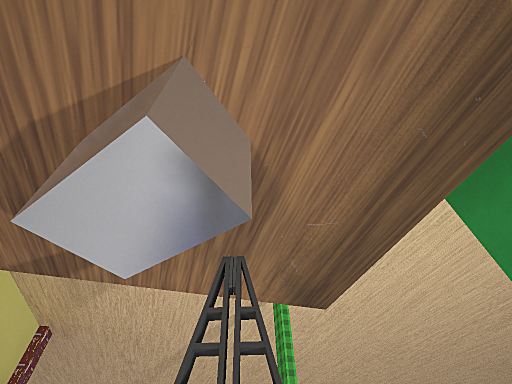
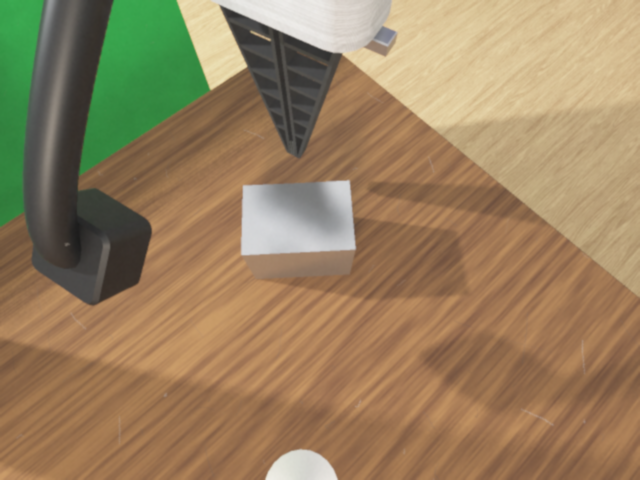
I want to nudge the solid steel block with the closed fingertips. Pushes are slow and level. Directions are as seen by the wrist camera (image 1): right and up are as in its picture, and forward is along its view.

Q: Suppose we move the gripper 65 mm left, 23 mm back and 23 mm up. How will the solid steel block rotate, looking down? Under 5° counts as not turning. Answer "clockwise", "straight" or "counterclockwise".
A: clockwise
